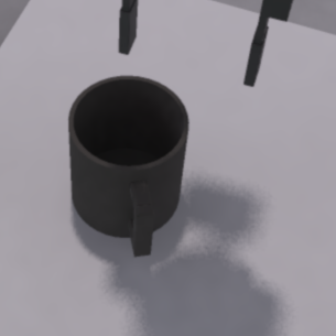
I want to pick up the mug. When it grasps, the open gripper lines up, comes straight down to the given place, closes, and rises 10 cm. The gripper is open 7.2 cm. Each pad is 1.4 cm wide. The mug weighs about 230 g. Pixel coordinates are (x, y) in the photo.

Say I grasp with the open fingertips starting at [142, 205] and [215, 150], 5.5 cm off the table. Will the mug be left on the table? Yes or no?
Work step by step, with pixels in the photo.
Way in: a finger hits the mug at [134, 182].
Answer: Yes
